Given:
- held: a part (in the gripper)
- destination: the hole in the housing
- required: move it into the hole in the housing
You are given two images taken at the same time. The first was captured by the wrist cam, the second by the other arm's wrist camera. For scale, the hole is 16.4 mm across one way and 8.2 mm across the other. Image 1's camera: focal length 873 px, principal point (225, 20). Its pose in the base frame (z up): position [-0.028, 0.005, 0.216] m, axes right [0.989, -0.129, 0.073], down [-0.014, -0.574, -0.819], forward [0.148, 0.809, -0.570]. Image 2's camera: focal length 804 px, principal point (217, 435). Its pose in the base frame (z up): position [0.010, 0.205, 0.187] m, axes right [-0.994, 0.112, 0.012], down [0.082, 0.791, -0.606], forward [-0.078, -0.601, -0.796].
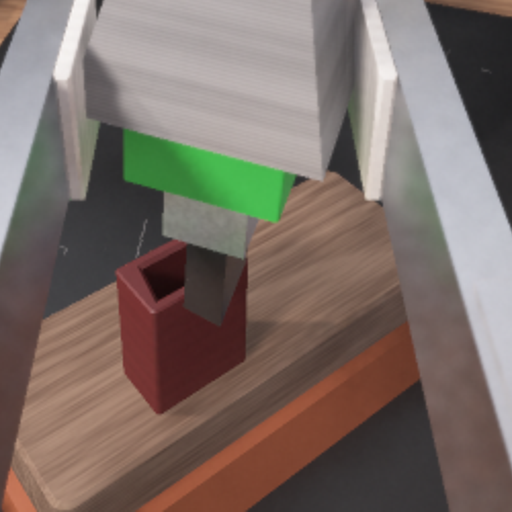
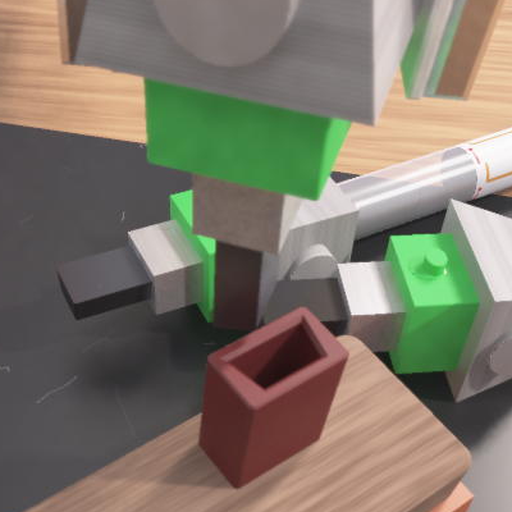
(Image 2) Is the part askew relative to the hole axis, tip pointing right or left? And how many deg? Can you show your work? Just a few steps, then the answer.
Tip at (246, 303)
30 mm back along its center line: (257, 153)
If it were straight, that would be at (269, 163)
The difference has a component of 13.5 px left
At about 6.93 px/mm, that's 13.5 / 6.93 = 1.9 mm
Its rear end leans asin(1.9 / 30) = 4° that way, so its tip points right
Answer: 4 degrees right
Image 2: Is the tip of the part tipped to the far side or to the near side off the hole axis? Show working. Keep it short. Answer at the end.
Tip at (246, 303)
30 mm back along its center line: (257, 153)
If it were straight, that would be at (269, 163)
The difference has a component of 8.4 px to the far side
At about 4.57 px/mm, that's 8.4 / 4.57 = 1.8 mm
Its rear end leans asin(1.8 / 30) = 3° that way, so its tip points to the near side
Answer: near side
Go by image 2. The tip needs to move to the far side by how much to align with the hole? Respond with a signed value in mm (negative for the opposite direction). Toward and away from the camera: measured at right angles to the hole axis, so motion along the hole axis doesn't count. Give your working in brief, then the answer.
Image 2: tip at (246, 303), hole at (279, 354)
Image 1: tip at (214, 288), hole at (182, 263)
Let g be the gap along the axis, d the offset away from image 2's camera, and s the offset to the right in image 2
s ≈ -7.3 mm
In image 2 it looks 7.4 mm out along the axis: 0.63 g + 0.78 d + 0.03 s = 7.4
In image 1 it looks -4.5 mm out along the axis: 0.7 g - 0.69 d + 0.15 s = -4.5
Solving: g = 2.7 mm, d = 7.6 mm
Answer: -7.6
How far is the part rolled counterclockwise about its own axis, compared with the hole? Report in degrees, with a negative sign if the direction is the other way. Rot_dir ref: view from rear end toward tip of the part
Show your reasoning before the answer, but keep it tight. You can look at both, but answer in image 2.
Across its tip, its midline runs from (227, 298) to (265, 308)
Matched to the hole, that would run from (234, 292) to (258, 315)
So it's rolled about 35° counterclockwise
Answer: +35
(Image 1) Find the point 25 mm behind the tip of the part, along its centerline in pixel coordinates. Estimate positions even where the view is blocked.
(222, 187)
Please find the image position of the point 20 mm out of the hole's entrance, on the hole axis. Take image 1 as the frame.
(180, 181)
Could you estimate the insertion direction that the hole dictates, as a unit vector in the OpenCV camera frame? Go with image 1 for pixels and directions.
[-0.01, 0.87, 0.50]
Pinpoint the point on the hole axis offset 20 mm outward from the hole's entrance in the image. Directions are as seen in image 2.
(298, 273)
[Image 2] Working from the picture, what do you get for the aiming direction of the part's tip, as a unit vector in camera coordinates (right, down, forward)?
[-0.02, 0.59, 0.81]
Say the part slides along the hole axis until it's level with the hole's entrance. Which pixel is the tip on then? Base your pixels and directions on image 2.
(244, 313)
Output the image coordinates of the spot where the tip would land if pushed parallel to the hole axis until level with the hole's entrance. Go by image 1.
(214, 299)
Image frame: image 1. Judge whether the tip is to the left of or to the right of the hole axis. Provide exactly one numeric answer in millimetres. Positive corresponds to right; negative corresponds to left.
+5.8
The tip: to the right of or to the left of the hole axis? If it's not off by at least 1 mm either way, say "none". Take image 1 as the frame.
right
